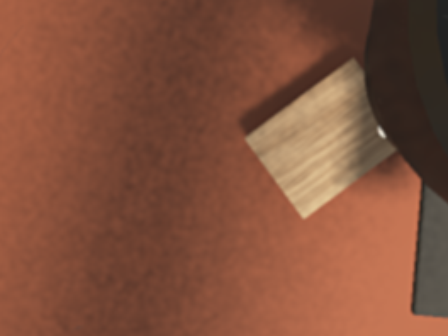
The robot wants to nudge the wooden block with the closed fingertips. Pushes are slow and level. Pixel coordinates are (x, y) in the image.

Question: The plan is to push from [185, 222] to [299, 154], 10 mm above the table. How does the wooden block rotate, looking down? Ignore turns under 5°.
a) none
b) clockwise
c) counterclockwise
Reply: a
